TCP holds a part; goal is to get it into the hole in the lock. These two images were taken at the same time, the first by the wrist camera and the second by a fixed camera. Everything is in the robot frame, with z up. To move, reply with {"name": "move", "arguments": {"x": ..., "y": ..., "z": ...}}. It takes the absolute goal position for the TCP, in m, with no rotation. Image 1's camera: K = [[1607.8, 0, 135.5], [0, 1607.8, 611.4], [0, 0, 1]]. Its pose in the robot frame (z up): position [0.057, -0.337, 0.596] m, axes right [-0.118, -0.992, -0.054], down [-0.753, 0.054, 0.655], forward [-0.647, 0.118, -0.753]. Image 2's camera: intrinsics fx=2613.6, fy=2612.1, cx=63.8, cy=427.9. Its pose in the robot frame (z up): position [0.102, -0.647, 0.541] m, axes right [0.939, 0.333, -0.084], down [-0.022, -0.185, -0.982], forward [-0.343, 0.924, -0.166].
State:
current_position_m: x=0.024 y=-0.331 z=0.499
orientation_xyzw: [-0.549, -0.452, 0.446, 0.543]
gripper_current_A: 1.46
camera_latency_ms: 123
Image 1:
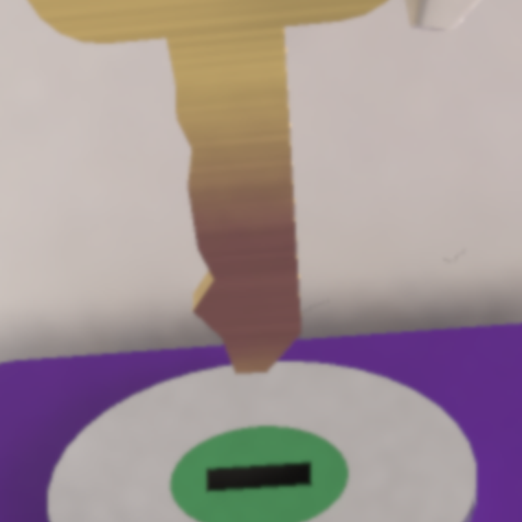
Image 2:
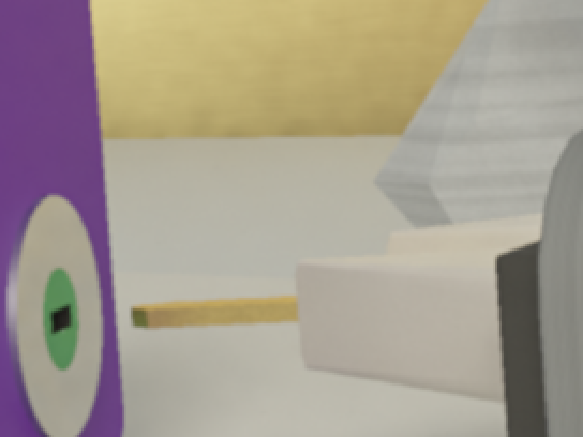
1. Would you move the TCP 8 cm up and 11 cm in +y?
{"name": "move", "arguments": {"x": 0.024, "y": -0.221, "z": 0.579}}
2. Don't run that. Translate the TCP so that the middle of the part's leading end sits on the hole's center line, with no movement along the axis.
{"name": "move", "arguments": {"x": 0.024, "y": -0.331, "z": 0.499}}
